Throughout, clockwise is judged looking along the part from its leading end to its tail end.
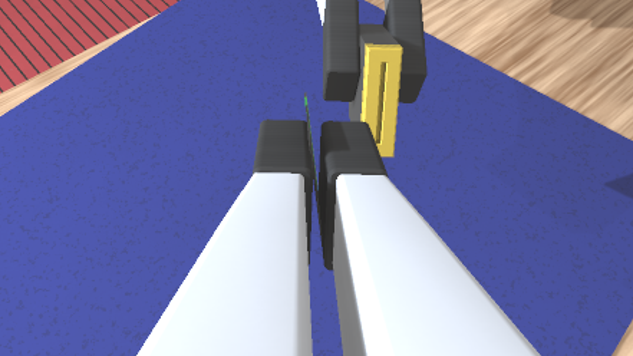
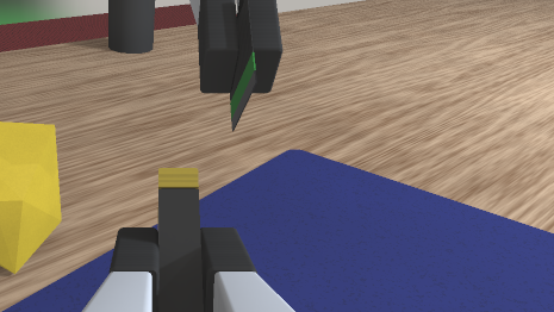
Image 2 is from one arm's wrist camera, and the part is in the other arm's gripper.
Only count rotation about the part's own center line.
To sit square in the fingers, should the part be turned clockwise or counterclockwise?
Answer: Counterclockwise
